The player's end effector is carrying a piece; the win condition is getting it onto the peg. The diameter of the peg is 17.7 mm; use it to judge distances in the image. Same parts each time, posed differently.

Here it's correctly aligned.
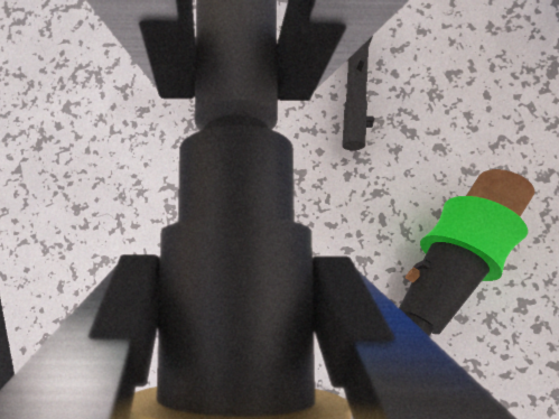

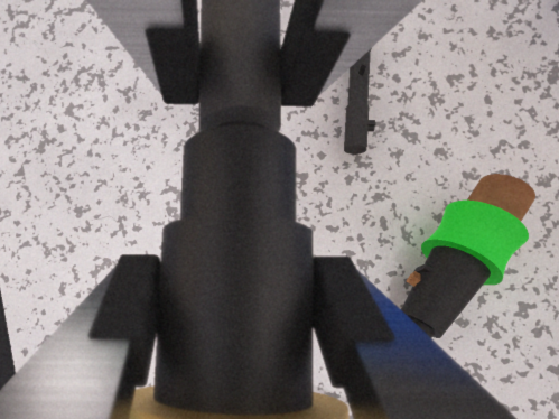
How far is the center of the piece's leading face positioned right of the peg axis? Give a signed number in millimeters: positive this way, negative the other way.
0.0

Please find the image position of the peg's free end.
[239, 136]

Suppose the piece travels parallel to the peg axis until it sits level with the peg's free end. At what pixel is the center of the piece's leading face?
[239, 136]

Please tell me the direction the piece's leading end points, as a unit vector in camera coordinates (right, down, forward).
[0.03, -0.99, 0.14]

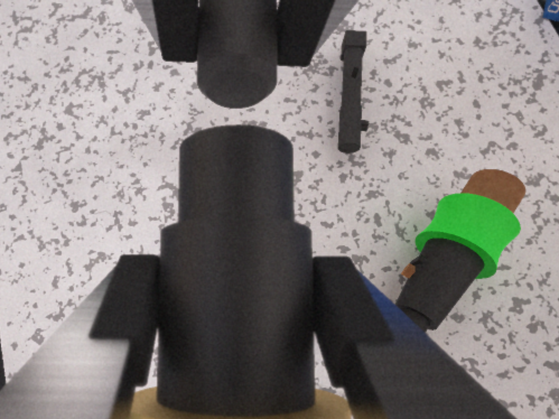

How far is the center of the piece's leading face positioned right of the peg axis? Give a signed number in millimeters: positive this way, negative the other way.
0.0

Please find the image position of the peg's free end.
[236, 90]

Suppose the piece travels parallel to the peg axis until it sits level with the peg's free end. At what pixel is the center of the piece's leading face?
[236, 90]

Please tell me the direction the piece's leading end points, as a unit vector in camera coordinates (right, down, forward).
[0.01, -0.99, 0.12]
